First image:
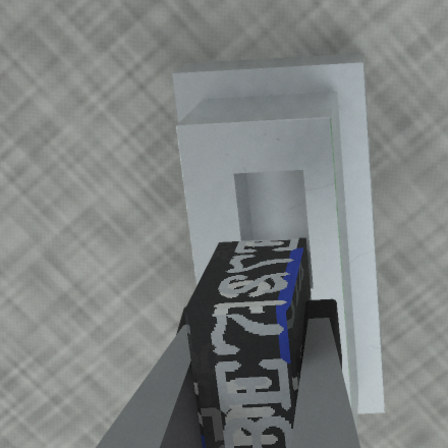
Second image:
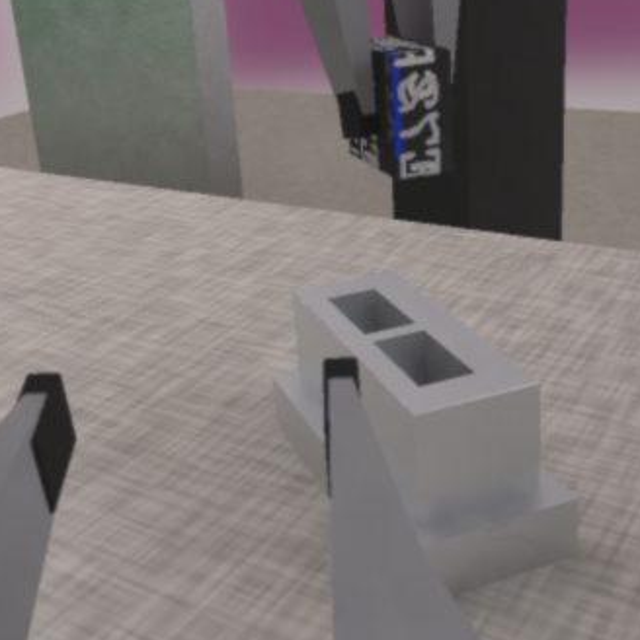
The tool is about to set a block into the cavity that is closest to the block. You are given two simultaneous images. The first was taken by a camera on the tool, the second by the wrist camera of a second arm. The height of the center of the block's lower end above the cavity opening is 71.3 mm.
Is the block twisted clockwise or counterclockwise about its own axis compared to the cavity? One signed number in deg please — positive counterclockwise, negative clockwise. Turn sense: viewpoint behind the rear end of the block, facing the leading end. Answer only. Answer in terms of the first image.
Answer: 0

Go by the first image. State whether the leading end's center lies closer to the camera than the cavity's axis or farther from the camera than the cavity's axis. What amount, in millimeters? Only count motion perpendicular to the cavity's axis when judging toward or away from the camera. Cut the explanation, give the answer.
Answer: Closer, 7.7 mm

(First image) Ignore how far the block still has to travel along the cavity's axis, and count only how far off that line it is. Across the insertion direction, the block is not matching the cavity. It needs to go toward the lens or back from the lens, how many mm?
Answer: Back from the lens, 7.7 mm.

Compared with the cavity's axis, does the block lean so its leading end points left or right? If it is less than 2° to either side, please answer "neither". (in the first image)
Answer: neither

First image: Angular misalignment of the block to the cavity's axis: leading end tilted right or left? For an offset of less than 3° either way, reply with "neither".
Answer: neither

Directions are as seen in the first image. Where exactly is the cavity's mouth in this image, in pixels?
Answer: (274, 232)

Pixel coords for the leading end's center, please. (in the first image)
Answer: (270, 315)

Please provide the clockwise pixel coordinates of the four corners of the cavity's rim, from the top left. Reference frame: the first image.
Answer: (233, 173), (303, 169), (313, 288), (246, 292)

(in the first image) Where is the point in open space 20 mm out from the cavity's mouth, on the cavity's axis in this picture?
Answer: (266, 256)

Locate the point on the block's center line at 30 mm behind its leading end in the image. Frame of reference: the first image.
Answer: (252, 383)

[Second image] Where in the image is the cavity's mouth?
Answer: (421, 356)

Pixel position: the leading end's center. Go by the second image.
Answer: (399, 163)

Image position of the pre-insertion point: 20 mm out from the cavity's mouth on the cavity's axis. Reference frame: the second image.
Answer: (419, 303)

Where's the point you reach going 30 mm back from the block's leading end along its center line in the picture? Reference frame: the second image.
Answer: (395, 66)

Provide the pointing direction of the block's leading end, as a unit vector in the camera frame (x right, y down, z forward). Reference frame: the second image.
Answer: [0.07, 0.93, 0.35]

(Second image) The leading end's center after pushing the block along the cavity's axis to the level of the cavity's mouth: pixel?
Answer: (407, 368)

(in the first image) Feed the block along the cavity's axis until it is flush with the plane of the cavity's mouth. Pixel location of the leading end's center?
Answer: (298, 214)
